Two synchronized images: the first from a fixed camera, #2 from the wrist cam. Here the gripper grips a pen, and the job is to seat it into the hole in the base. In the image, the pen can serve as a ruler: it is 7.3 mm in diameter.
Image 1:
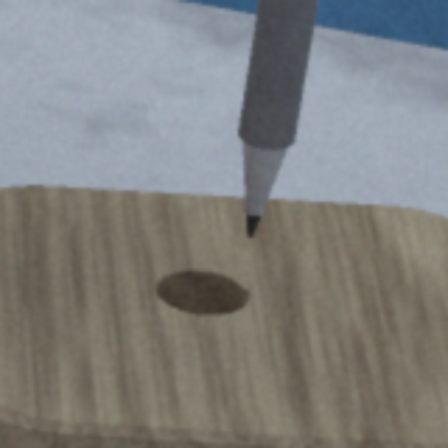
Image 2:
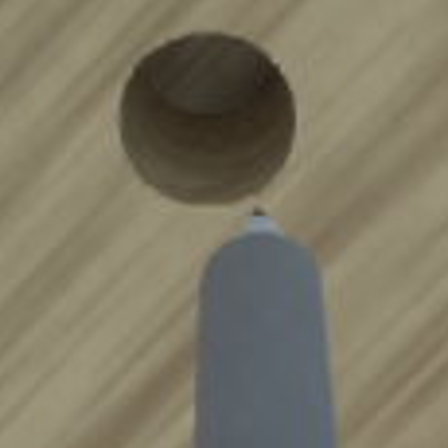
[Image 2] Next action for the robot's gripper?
Swing the pen's back end 2° toward the top of the picture, pivoting on its leading end. Move the pen 3.4 mm left and 4.0 mm toward the top of the picture. Then push it straight in.
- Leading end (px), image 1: (250, 236)
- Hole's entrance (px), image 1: (202, 292)
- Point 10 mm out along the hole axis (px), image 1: (210, 224)
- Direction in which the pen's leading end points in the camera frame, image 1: [-0.05, 0.87, 0.50]
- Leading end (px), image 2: (258, 214)
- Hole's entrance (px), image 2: (207, 121)
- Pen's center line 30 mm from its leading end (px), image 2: (263, 384)
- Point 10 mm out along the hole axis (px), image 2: (205, 157)
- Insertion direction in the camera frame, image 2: [0.01, -0.24, 0.97]
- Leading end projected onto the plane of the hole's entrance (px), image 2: (257, 179)
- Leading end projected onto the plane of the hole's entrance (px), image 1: (242, 296)
